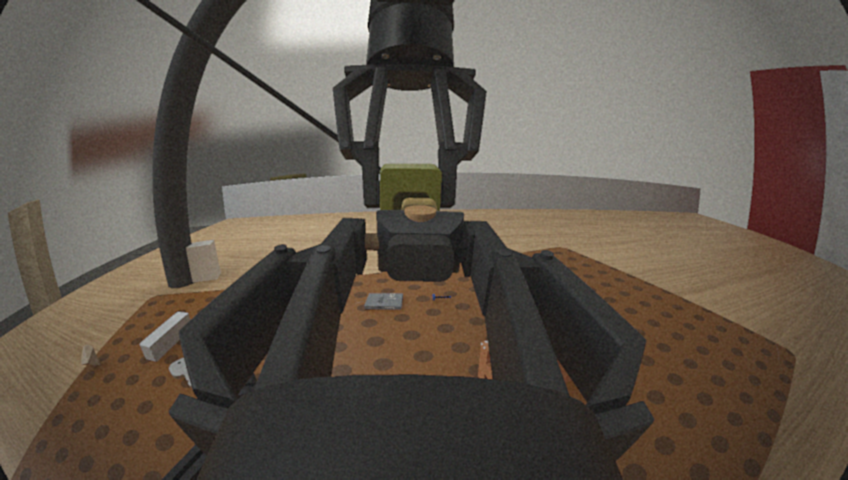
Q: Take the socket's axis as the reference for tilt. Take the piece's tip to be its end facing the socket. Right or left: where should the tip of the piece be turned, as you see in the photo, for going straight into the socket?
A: left

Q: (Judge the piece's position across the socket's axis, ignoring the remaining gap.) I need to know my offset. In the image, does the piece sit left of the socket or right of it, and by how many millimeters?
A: Right of it, 4 mm

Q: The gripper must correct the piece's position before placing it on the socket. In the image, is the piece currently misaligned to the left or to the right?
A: To the right
